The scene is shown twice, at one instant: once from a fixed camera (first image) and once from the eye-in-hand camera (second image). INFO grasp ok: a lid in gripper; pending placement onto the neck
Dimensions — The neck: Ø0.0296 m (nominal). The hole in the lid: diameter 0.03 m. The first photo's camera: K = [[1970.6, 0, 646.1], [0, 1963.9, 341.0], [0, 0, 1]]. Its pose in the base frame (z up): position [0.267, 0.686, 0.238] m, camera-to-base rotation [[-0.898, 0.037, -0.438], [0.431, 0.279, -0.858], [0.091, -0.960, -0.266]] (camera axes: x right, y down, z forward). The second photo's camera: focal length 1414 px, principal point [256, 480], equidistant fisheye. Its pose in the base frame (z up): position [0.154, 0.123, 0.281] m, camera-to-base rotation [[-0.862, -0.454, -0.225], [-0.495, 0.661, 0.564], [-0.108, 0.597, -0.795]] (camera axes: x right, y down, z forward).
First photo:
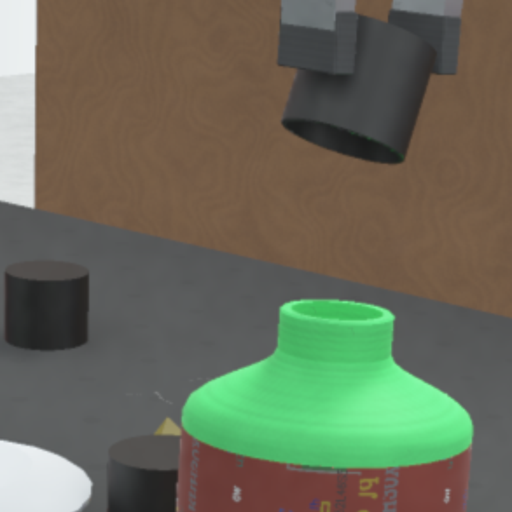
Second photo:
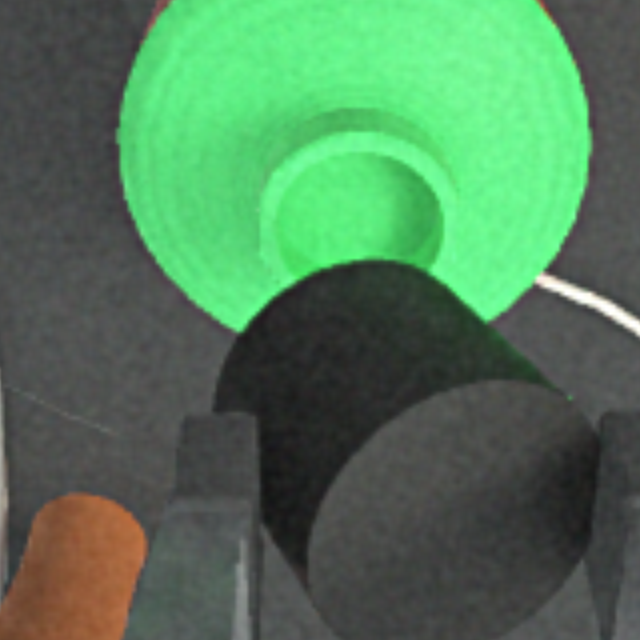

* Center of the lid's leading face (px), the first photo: [342, 142]
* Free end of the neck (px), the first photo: [337, 310]
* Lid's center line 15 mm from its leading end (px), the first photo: [359, 87]
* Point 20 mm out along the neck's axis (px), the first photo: [343, 236]
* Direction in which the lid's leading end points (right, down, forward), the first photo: [-0.27, 0.95, -0.14]
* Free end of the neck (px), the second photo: [359, 230]
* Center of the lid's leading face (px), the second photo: [349, 390]
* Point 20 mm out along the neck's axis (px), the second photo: [363, 295]
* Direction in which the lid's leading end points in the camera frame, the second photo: [-0.33, -0.51, 0.79]
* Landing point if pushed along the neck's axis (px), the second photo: [343, 226]
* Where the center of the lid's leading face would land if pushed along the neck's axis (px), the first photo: [330, 311]
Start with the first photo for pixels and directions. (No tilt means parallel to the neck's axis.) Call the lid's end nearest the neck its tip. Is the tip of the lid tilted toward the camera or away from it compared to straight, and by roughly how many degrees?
Toward the camera, 18°
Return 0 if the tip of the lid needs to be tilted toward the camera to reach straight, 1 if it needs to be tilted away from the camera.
1
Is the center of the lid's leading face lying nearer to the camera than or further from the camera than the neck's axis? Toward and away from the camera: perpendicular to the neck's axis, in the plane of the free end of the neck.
Nearer
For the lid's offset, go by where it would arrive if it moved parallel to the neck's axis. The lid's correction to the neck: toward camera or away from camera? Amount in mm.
Away from camera, 1.3 mm.
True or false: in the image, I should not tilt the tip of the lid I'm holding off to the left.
True
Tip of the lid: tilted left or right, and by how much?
Left by 13°
